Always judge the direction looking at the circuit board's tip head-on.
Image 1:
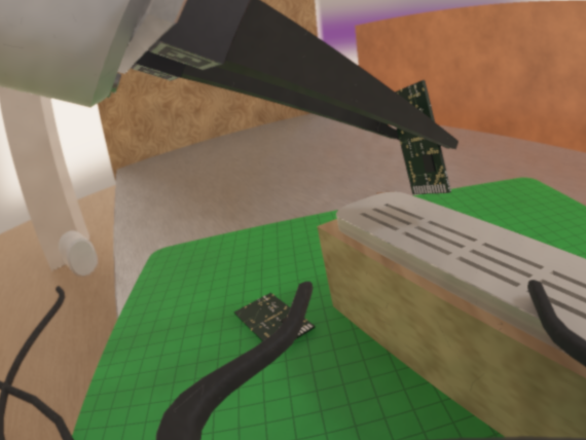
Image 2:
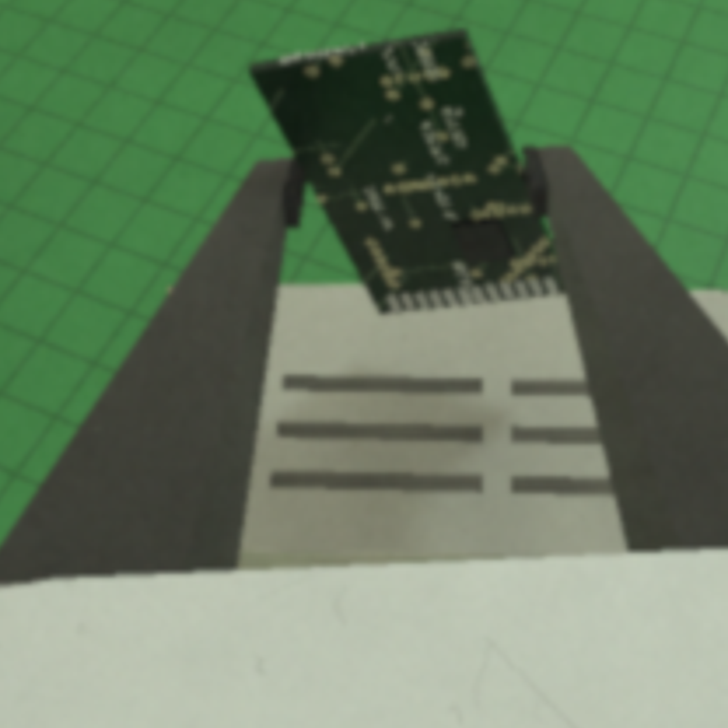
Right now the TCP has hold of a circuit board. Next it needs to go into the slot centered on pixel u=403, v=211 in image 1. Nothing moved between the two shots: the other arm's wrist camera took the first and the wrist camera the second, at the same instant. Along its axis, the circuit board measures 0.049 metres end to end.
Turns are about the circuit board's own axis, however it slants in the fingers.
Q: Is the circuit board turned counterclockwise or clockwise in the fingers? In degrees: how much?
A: counterclockwise, 8°
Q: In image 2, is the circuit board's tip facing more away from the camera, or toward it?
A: away
